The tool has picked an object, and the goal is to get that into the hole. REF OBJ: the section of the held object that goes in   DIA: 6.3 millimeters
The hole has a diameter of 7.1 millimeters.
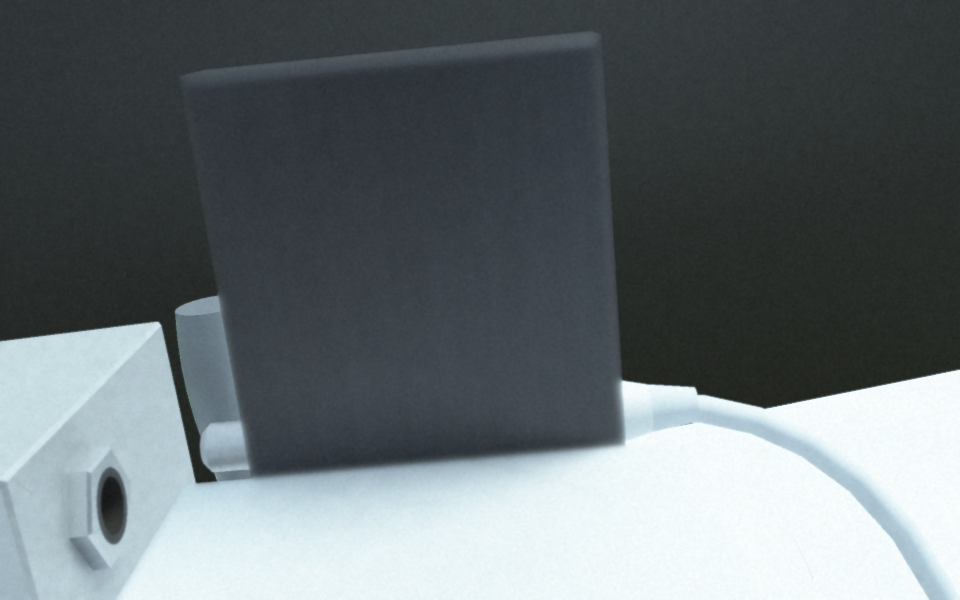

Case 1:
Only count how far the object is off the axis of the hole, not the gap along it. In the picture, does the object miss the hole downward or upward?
It misses upward in the picture.

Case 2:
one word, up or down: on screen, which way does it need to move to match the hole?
down

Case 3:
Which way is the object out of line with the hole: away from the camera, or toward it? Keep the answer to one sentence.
It is out of line away from the camera.

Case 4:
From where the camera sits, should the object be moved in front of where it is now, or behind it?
in front

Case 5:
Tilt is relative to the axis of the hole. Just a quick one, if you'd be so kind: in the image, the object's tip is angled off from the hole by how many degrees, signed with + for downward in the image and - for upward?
-2.0°
